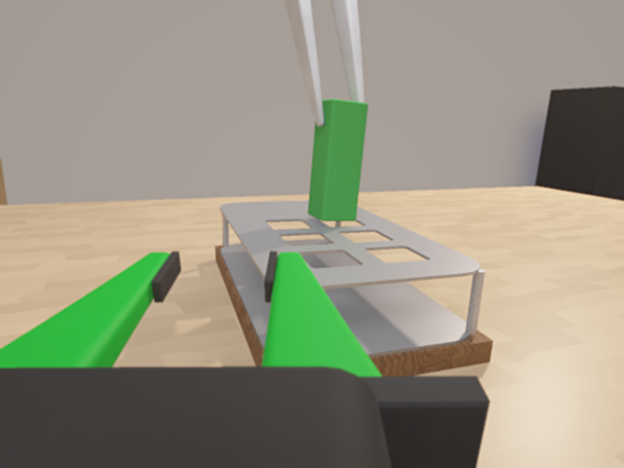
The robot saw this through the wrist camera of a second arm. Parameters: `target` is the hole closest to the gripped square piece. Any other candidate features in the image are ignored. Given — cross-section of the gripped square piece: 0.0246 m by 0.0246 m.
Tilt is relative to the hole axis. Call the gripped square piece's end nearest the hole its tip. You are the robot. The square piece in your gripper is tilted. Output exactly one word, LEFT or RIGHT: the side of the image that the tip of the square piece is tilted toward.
LEFT
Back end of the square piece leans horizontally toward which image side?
Right
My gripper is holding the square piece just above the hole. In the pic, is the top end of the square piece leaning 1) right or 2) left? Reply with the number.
1
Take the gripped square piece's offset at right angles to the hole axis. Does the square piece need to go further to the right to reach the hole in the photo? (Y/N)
Y
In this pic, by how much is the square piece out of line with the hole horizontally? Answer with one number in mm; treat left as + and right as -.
+7 mm
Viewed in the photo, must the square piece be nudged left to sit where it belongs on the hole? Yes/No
No
